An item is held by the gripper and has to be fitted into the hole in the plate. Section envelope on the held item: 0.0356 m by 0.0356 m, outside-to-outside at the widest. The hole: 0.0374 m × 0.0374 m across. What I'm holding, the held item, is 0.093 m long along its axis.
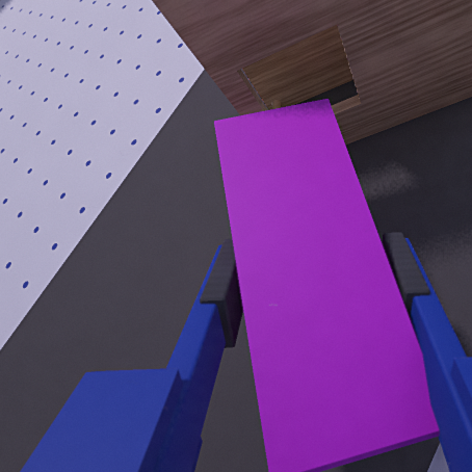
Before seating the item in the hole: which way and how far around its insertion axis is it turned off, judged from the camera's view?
clockwise 17.9°
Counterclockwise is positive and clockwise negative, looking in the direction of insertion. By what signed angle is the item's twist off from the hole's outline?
-17.9°
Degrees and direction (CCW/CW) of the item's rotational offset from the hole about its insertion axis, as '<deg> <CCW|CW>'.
17.9 CW
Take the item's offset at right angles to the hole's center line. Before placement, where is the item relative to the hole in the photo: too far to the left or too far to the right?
It's too far to the left.
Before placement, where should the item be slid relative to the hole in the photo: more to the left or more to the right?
It should be slid more to the right.
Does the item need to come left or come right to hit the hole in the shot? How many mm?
Right, 14.1 mm
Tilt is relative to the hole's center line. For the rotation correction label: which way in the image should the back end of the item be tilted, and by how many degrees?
Left, 3.0°
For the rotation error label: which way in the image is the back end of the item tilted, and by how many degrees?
Right, 3.0°
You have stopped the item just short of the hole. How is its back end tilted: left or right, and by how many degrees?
Right, 3.0°
